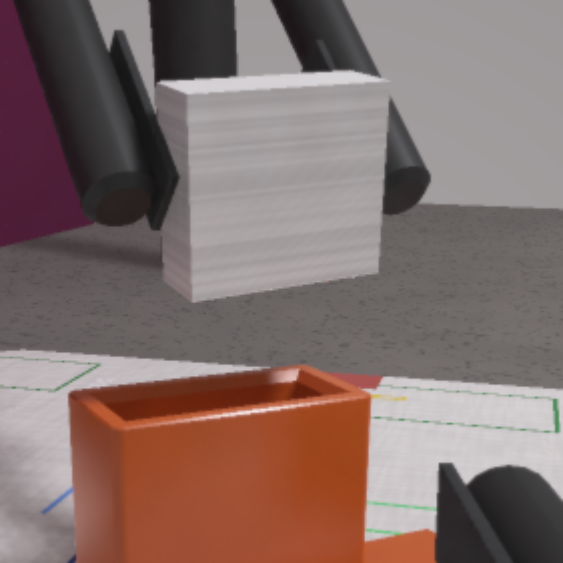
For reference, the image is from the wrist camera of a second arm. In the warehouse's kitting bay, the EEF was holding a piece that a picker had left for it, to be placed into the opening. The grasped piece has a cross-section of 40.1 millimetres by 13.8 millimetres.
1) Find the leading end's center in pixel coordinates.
(272, 276)
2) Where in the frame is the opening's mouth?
(221, 392)
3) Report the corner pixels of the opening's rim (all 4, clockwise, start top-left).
(100, 394), (296, 371), (337, 391), (132, 417)
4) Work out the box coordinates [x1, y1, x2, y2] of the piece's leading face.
[163, 254, 378, 302]
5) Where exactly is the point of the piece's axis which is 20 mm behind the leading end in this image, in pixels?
(273, 173)
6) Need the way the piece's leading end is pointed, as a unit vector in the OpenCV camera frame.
[-0.02, 0.88, 0.47]
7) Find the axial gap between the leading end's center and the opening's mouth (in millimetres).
22.5 mm
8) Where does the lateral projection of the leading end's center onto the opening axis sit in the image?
(220, 279)
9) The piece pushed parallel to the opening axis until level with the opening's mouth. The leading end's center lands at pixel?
(270, 388)
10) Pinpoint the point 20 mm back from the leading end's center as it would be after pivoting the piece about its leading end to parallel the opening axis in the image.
(274, 170)
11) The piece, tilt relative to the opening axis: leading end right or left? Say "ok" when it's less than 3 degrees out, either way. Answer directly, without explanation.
ok
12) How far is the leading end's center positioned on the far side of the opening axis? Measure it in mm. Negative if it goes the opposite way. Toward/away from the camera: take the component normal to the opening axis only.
3.8
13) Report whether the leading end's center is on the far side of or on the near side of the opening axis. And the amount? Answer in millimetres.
far side, 3.8 mm
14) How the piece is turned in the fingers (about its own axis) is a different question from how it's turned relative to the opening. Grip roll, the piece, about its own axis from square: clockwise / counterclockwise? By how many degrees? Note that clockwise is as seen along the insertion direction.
0 degrees
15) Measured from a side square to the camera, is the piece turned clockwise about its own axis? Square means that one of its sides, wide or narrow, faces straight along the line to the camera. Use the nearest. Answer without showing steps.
no
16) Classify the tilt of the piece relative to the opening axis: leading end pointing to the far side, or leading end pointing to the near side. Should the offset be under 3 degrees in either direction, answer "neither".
far side
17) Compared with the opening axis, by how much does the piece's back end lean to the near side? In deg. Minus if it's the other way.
10
